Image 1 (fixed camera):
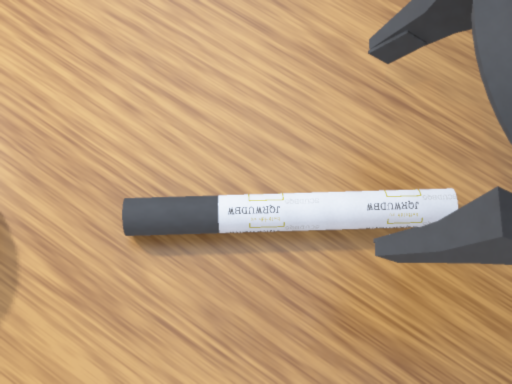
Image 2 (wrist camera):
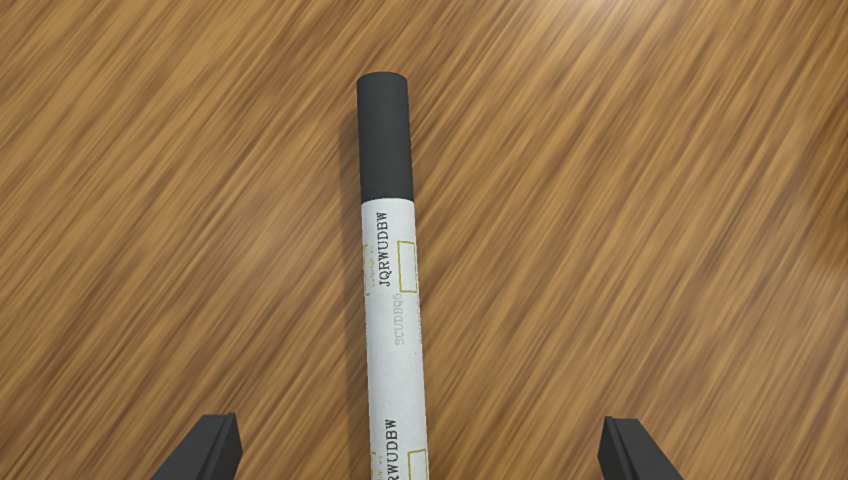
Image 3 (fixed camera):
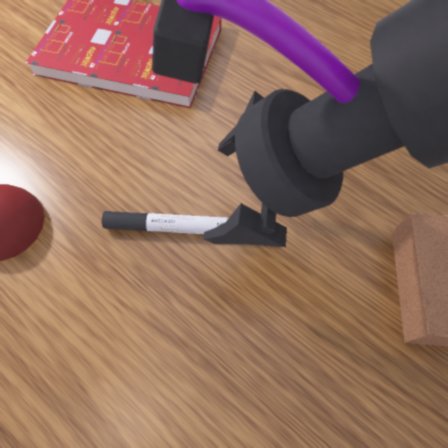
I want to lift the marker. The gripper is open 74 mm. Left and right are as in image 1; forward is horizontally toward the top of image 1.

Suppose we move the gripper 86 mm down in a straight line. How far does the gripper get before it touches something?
About 55 mm
